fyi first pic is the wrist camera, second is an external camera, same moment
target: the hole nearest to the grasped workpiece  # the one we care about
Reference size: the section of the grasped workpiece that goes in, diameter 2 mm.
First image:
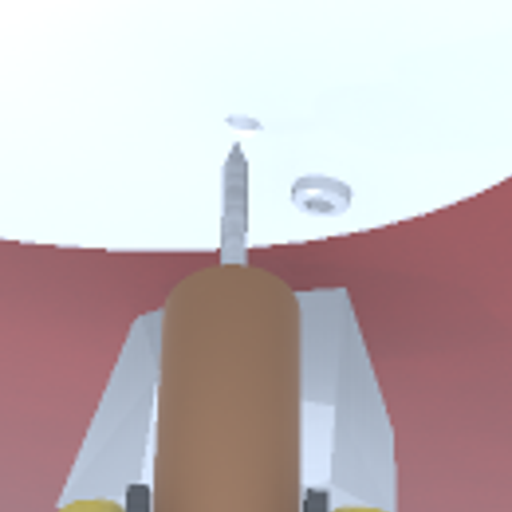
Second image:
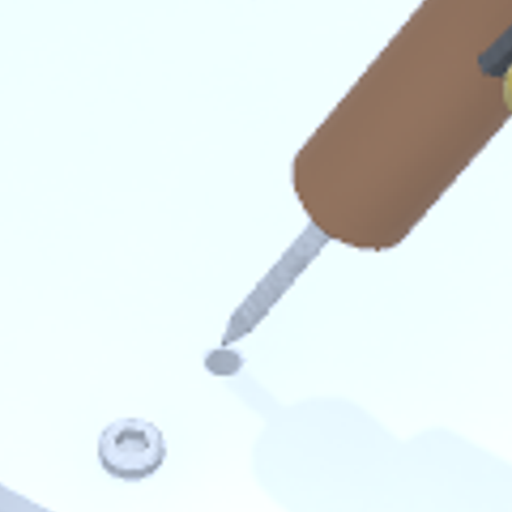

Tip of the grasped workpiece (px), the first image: (236, 143)
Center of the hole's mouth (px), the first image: (242, 125)
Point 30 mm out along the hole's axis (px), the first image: (173, 484)
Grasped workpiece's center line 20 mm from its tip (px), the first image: (231, 317)
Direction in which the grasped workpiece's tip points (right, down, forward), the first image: [0.08, -0.80, 0.59]
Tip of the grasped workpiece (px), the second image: (222, 345)
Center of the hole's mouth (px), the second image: (223, 359)
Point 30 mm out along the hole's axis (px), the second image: (229, 97)
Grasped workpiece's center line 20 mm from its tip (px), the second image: (351, 194)
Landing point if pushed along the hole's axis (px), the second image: (222, 357)
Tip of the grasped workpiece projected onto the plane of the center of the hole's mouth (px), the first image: (240, 125)

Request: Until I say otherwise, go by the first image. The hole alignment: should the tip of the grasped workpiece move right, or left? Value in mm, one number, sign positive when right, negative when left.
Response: 0.2

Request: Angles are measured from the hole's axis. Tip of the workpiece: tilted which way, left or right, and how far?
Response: 6° to the left

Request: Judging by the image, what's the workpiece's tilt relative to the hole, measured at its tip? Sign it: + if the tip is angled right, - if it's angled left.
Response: -6°

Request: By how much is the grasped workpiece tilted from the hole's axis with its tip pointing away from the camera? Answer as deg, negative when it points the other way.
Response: 27

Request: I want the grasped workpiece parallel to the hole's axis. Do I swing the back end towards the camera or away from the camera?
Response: Away

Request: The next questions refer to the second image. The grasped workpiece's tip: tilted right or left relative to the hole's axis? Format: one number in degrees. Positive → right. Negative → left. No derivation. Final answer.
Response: -27
